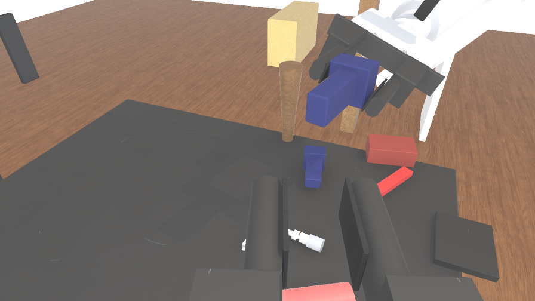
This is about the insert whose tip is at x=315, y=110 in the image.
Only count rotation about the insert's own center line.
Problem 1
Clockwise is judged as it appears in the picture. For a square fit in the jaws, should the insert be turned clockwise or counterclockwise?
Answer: clockwise
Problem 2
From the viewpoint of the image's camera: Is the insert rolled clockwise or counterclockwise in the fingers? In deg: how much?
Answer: counterclockwise, 20°
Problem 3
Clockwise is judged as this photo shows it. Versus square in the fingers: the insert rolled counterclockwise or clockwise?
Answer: counterclockwise
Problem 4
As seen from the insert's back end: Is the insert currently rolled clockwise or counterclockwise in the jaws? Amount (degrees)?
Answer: clockwise, 20°
